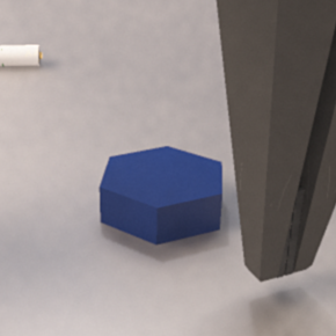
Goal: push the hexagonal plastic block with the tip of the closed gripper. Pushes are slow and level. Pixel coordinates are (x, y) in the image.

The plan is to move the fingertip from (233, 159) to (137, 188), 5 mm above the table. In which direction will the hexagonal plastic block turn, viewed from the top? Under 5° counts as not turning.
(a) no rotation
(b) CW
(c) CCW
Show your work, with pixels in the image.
In the image, it goes mostly left.
The center of mass is at (162, 191).
The push's line passes above the center of mass.
Pushing left, above the center of mass, turns it counterclockwise.
Answer: c
